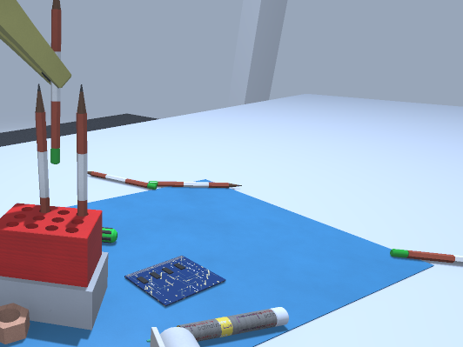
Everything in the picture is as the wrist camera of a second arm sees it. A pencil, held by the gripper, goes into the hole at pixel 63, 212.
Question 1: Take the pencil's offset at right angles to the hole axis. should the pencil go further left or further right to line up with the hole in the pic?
further right
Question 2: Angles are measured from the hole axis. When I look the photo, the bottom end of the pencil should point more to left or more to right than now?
right
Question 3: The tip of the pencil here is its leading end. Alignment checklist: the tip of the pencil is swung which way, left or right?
left
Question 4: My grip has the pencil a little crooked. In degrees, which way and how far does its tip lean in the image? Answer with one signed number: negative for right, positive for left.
2.5°
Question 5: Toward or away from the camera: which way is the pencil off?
Away from the camera
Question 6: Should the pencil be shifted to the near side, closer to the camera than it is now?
Yes
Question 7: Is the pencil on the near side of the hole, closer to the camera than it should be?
No
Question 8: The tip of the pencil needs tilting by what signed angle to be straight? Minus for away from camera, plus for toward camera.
-2.9°
